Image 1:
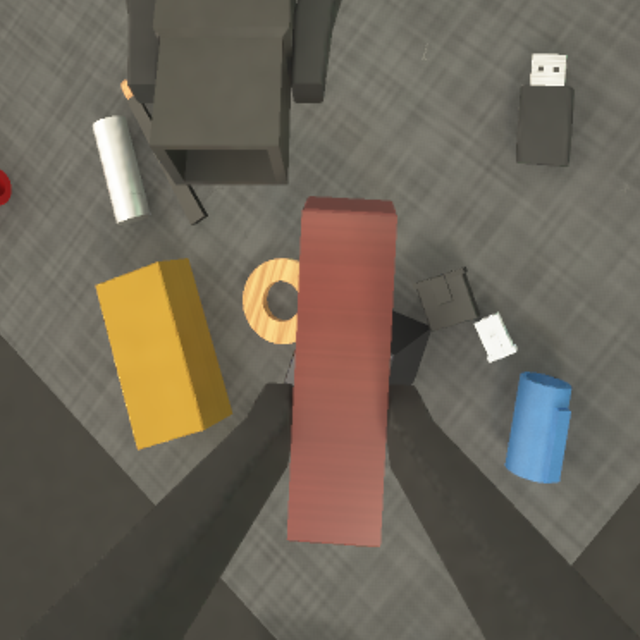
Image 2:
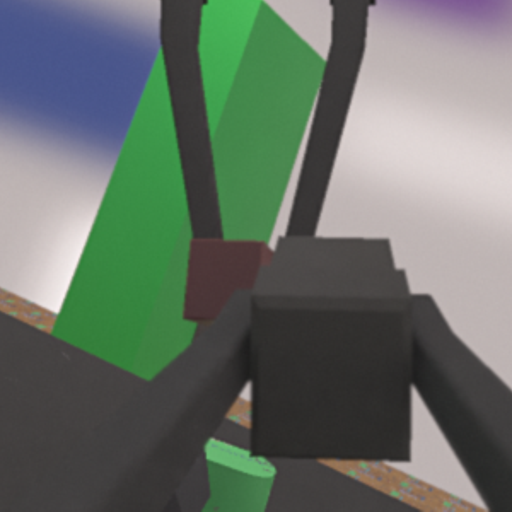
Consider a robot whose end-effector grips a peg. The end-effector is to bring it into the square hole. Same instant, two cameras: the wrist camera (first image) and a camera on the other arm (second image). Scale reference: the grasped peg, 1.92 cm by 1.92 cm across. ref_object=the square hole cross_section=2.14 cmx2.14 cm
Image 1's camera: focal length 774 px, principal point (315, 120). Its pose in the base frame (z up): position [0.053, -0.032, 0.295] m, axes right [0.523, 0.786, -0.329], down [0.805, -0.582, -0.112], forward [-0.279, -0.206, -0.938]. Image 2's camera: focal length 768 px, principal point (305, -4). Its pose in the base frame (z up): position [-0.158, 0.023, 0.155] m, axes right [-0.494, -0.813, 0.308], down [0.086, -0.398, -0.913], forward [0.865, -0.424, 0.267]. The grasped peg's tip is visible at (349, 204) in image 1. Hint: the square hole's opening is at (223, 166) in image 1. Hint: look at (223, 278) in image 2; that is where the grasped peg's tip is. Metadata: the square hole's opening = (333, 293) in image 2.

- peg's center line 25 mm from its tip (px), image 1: (344, 320)
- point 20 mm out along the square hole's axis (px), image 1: (217, 257)
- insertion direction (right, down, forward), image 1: [0.01, -0.92, 0.38]
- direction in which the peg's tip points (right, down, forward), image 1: [0.05, -1.00, -0.04]
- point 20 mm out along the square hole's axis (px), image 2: (334, 265)
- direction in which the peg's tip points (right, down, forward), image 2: [-0.09, -0.44, -0.89]
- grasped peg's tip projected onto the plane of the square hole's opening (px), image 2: (218, 290)
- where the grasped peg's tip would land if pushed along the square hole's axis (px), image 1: (349, 167)

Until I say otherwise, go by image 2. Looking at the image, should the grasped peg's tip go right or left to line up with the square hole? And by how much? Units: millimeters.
26.9 mm right

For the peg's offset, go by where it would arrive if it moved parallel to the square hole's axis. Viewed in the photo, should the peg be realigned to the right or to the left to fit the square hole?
Right

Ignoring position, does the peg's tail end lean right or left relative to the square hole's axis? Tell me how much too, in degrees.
8.2° right

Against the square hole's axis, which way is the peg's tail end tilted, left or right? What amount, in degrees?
8.2° right

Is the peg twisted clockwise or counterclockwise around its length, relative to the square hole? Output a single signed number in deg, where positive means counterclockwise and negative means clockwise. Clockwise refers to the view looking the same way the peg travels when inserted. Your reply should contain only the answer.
0.0

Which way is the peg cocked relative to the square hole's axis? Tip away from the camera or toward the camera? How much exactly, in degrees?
23.6° toward
